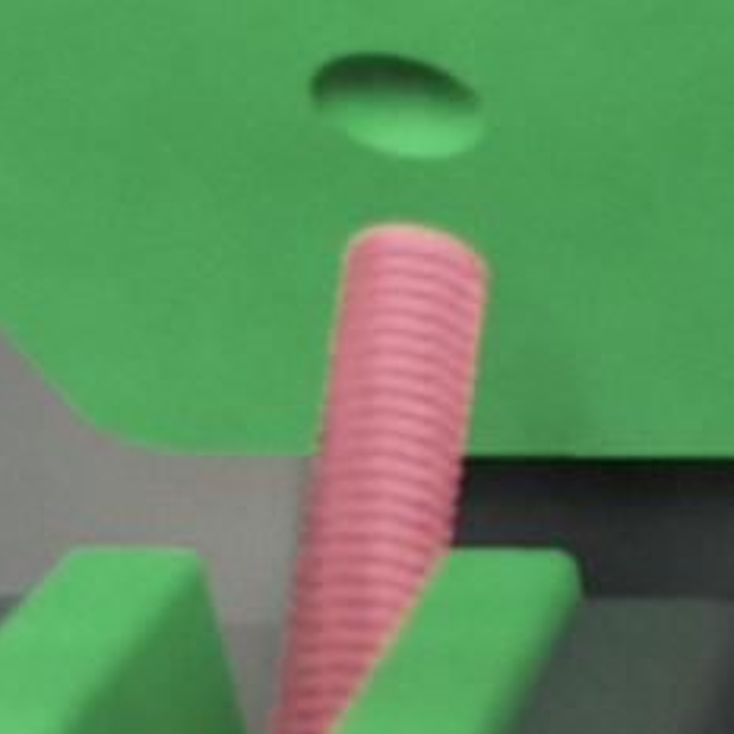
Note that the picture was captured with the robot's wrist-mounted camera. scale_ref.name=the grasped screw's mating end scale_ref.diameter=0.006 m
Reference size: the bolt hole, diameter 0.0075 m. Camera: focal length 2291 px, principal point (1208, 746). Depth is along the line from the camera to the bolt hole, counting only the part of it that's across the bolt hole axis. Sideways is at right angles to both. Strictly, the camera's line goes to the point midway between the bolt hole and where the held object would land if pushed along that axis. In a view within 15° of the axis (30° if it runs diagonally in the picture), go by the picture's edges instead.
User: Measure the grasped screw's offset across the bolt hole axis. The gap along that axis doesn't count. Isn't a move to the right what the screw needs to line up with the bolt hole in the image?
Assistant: No

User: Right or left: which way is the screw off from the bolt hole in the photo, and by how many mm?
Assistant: Right, 2 mm

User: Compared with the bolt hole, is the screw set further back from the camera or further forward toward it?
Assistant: Further back

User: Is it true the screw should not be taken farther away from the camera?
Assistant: Yes

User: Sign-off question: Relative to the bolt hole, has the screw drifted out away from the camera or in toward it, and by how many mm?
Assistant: Out away from the camera, 2 mm
